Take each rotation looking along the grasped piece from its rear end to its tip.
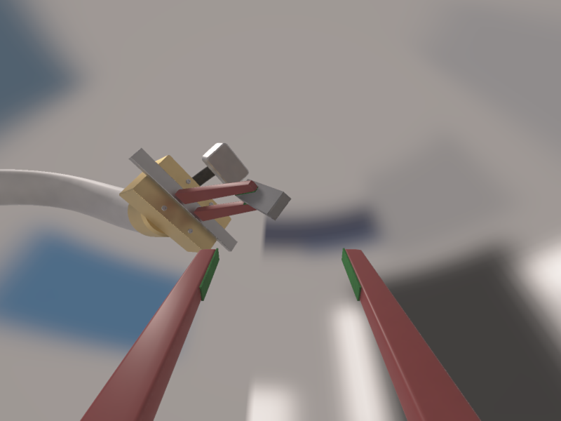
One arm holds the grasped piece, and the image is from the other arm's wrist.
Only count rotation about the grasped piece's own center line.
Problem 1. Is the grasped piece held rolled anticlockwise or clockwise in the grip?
Clockwise
